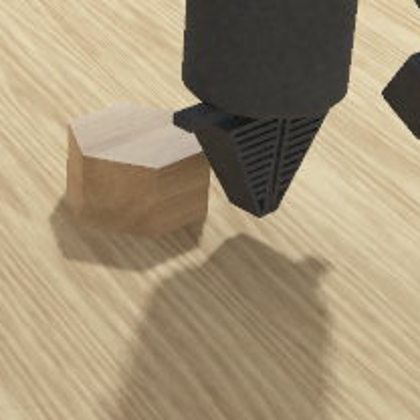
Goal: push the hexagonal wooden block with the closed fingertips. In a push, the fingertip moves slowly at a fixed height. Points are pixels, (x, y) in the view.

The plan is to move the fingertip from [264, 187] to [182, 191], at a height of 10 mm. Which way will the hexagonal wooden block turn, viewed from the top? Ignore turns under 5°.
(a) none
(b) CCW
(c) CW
c
